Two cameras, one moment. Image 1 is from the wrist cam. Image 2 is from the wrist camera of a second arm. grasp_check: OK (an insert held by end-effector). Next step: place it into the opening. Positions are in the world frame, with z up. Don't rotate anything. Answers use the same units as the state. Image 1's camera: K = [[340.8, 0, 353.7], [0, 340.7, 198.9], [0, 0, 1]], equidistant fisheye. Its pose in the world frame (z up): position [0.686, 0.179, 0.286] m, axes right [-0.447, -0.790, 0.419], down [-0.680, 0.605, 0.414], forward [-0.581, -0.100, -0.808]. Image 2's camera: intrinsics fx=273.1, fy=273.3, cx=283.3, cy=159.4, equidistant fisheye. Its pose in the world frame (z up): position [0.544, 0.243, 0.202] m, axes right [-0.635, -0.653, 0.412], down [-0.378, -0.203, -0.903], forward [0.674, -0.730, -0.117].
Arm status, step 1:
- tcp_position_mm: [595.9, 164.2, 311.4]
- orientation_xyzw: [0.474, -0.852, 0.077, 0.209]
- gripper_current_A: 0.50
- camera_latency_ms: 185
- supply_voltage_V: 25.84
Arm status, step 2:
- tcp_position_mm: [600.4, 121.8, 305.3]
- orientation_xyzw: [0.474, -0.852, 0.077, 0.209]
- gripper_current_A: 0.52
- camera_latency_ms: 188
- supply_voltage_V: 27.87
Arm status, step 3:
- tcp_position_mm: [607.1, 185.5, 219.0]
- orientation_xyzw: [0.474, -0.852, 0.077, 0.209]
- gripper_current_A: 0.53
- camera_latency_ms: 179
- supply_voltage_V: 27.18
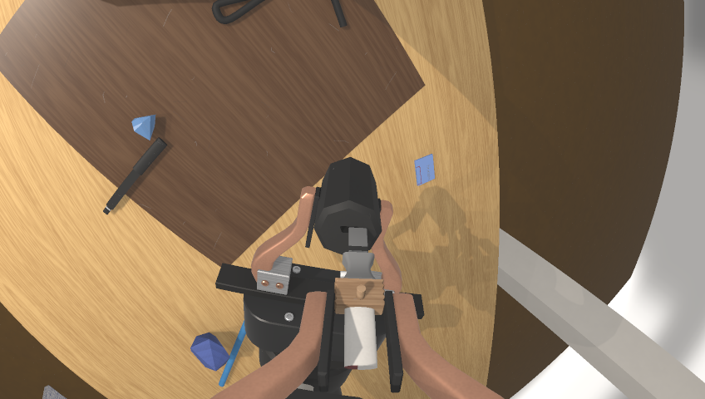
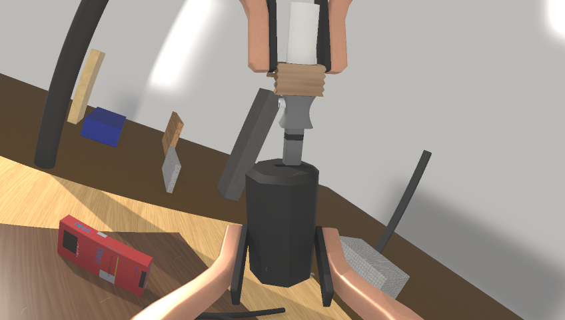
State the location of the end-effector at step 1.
[595.9, 164.2, 311.4]
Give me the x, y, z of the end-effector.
[607.1, 185.5, 219.0]
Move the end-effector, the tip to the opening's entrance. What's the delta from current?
[1.2, 2.3, -1.7]
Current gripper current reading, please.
0.53 A
